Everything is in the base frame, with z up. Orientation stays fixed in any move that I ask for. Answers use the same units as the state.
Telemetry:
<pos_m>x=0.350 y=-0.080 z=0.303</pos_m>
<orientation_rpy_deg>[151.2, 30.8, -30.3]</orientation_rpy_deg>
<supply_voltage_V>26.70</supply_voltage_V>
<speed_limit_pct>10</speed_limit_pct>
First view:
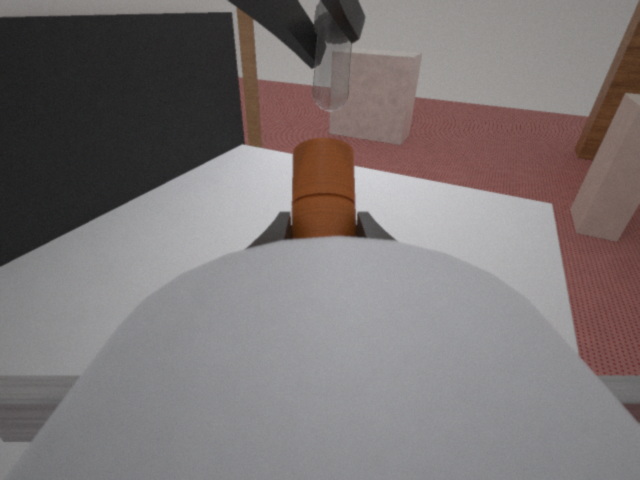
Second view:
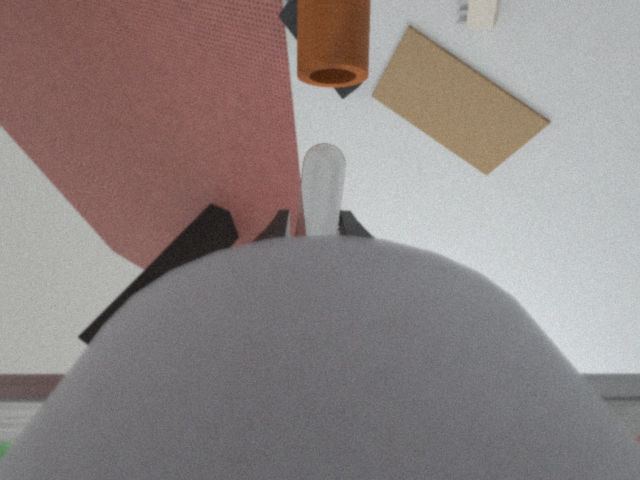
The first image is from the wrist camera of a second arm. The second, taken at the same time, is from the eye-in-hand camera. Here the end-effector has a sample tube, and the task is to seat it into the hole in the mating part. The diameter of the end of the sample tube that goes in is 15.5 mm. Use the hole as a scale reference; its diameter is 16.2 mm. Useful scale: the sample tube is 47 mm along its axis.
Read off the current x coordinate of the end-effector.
0.350
